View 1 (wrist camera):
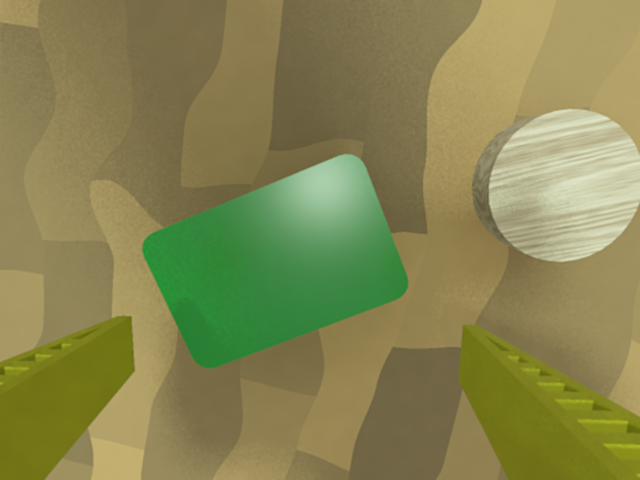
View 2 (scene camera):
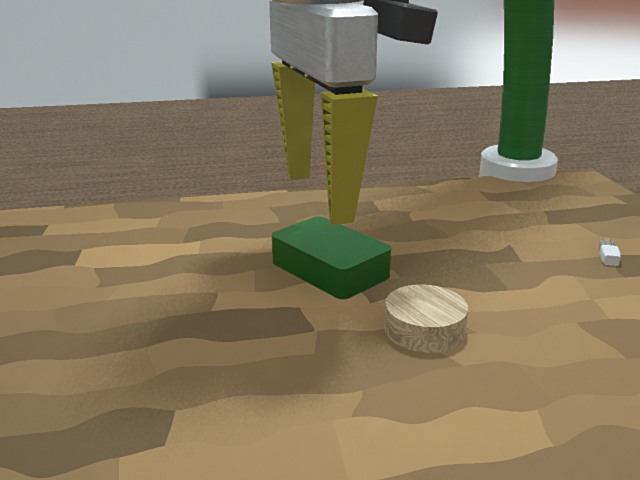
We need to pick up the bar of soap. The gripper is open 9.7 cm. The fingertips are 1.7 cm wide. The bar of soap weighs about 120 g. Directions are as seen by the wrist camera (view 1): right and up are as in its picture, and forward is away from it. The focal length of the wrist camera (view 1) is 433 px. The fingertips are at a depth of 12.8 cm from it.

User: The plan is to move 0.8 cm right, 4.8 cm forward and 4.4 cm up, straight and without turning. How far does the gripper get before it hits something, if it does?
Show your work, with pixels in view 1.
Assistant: Path of the gripper's tip: (295, 348) to (320, 211)
Height above the table: 7.2 cm to 1.7 cm
After 5.3 cm, a finger hits the bar of soap at (181, 220).
Answer: About 5.3 cm

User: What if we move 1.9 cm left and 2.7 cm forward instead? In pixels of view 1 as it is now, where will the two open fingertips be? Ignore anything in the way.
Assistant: (113, 325) and (382, 332)

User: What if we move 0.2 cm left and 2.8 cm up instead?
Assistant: (128, 251) and (455, 258)

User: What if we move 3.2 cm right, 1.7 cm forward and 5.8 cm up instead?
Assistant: (250, 159) and (542, 164)

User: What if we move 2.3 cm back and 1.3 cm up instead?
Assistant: (94, 311) and (490, 322)

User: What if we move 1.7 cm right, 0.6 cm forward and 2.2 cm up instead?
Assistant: (196, 270) and (509, 277)

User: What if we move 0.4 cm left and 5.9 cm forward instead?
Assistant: (182, 311) and (406, 317)

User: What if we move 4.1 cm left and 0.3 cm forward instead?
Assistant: (3, 341) and (319, 349)
